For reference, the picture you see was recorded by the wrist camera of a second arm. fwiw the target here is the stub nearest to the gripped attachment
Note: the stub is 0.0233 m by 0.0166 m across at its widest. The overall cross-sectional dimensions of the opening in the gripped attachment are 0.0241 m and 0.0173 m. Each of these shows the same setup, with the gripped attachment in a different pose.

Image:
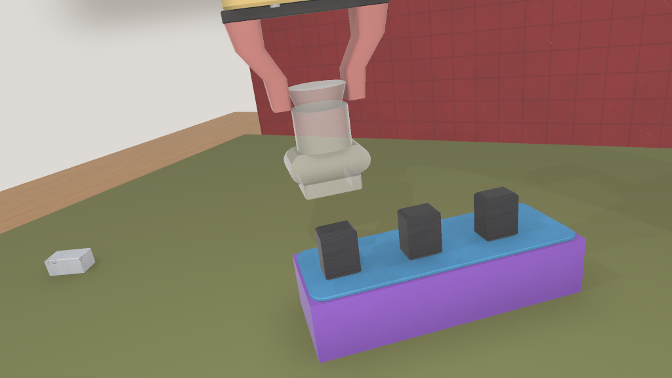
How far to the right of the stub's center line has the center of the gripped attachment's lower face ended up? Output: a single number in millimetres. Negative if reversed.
0

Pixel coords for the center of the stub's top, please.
[335, 227]

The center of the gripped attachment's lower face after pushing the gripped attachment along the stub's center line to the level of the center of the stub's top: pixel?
[335, 227]

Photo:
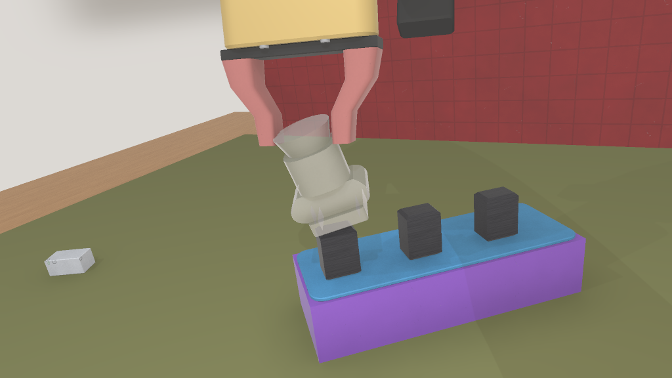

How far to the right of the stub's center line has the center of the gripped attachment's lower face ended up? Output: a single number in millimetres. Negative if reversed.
5

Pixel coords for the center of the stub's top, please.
[335, 227]

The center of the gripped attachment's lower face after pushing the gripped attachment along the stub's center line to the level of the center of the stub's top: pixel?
[343, 230]

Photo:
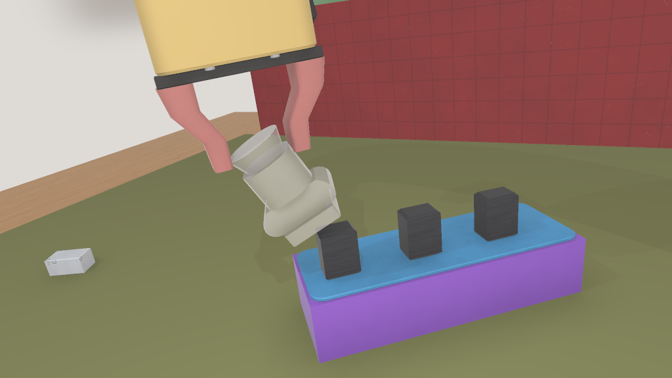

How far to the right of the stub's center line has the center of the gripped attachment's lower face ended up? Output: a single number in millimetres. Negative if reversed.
-11

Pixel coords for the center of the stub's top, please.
[335, 227]

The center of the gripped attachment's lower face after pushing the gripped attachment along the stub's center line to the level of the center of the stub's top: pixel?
[317, 234]

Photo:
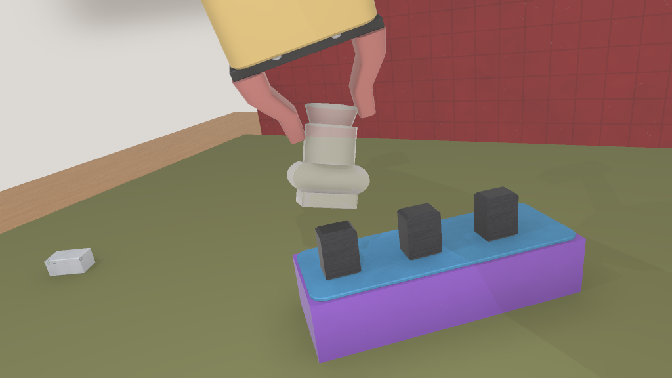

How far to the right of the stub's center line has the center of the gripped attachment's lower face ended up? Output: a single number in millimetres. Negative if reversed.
-4

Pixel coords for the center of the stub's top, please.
[335, 227]

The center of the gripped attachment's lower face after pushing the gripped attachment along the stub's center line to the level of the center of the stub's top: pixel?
[328, 224]

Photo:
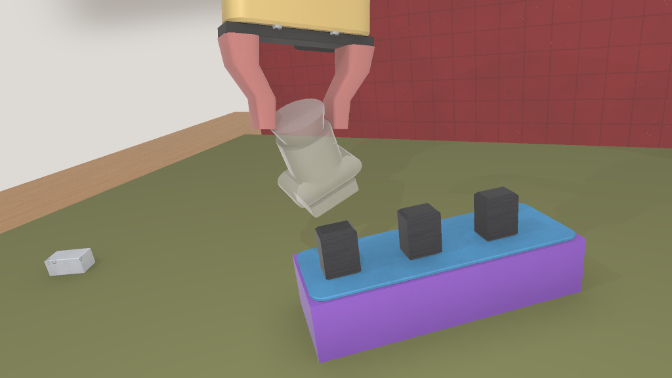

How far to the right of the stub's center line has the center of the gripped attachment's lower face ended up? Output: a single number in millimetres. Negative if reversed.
-2

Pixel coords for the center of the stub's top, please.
[335, 227]

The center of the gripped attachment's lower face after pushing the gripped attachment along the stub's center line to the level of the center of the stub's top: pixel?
[330, 218]

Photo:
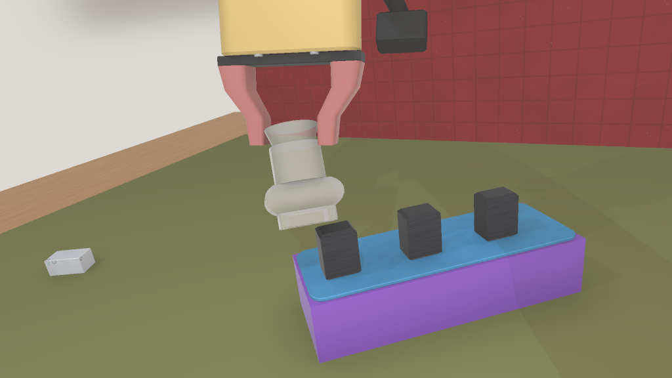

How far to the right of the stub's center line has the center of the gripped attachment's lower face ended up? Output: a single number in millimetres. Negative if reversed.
-16

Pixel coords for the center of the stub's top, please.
[335, 227]

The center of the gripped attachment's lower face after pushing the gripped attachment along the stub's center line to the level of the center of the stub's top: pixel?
[309, 234]

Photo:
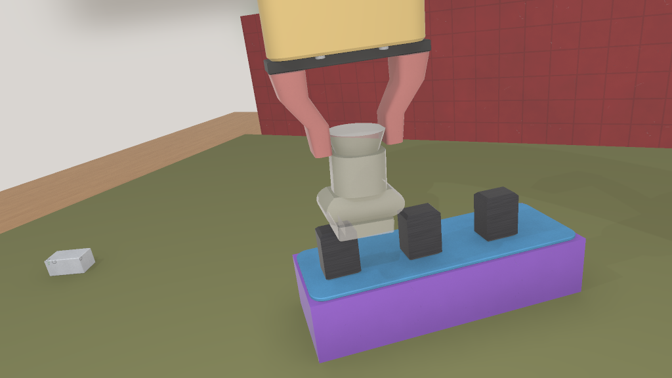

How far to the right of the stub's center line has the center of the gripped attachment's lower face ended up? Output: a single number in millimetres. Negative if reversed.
16

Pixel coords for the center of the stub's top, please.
[335, 227]

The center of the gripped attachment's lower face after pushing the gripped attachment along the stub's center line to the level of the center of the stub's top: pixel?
[361, 229]

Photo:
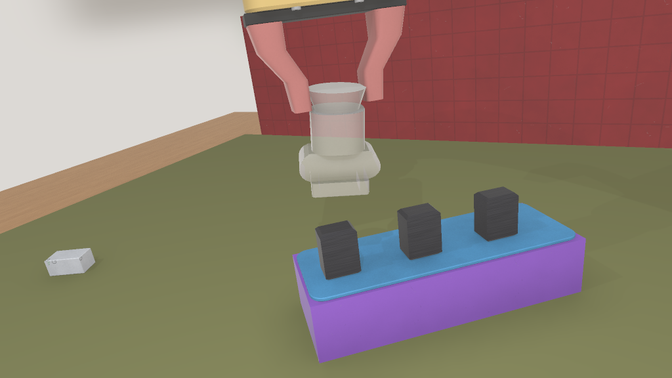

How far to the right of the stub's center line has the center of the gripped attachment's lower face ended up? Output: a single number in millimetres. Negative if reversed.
6

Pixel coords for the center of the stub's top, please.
[335, 227]

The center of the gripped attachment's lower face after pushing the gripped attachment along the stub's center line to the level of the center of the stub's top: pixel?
[343, 222]
